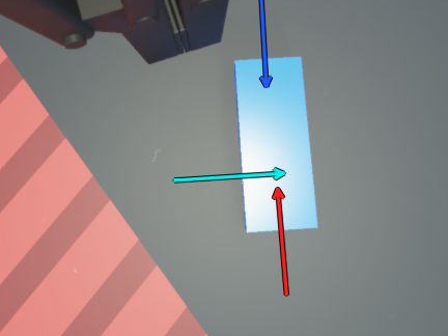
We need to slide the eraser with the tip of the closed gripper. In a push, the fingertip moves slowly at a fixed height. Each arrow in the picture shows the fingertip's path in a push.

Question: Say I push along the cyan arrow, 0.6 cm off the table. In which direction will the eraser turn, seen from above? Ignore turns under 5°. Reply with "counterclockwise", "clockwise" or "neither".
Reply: counterclockwise
